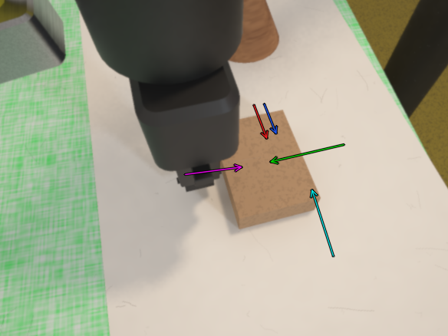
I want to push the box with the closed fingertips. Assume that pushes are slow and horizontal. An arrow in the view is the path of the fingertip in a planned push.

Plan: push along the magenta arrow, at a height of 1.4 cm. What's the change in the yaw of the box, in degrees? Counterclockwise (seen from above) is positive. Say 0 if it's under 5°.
0
